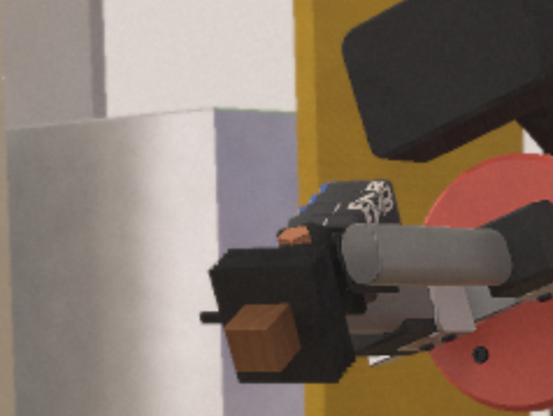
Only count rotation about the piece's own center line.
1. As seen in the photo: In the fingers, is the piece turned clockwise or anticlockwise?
clockwise
